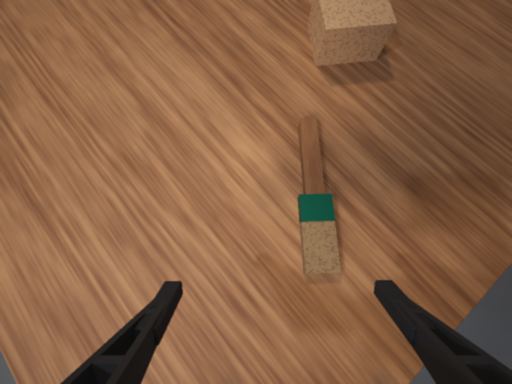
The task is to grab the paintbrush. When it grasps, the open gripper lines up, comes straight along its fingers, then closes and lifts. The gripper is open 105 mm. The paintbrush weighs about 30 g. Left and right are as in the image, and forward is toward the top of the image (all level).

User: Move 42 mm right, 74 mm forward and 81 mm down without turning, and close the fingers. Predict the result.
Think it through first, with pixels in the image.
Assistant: Open fingertips: [258, 196] and [369, 195]
Their height above the table: 9 mm
Way in: clear.
The fingers overlap it by 6 mm from their tips.
Width at the pads: 29 mm
Once gripped, the pads press on it head-on.
Weight: about 30 g
Center of mass: [314, 196]
The pads can hold that.
Answer: It's held firmly, and lifts cleanly.

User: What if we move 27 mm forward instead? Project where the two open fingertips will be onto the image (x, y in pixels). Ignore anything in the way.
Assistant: [186, 238] and [367, 237]

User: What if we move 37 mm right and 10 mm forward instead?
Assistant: [250, 268] and [438, 268]

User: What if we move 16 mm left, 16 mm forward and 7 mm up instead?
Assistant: [151, 256] and [345, 256]

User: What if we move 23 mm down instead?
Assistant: [193, 284] and [357, 283]
